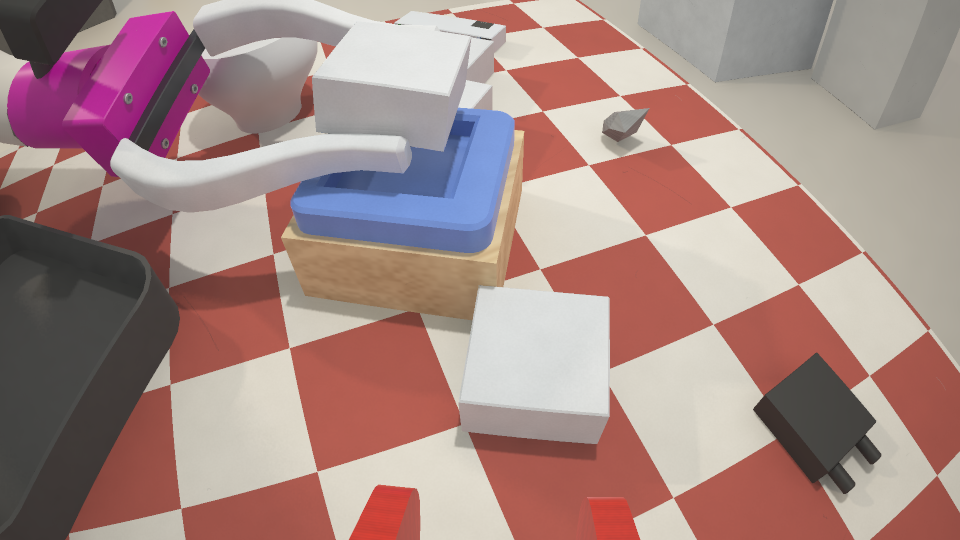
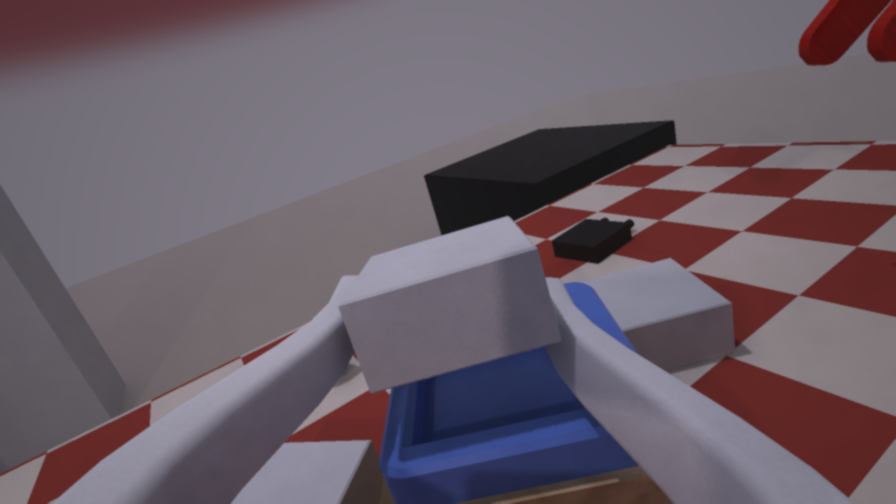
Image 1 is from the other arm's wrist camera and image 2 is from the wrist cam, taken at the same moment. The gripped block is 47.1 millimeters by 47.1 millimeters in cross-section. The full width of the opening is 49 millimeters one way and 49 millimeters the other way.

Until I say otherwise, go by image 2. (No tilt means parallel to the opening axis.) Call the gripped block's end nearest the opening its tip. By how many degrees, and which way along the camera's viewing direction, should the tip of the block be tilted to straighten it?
8° away from the camera

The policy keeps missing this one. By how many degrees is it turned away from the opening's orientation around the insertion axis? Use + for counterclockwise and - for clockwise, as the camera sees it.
2°

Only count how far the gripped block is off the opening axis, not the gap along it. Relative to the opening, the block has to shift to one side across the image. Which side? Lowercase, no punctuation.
right

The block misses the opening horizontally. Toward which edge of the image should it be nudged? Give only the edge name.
right

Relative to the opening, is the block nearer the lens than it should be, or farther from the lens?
Nearer

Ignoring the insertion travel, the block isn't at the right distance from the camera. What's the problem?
It's too close to the camera.

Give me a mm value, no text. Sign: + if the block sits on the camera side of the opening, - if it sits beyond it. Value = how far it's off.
2.2
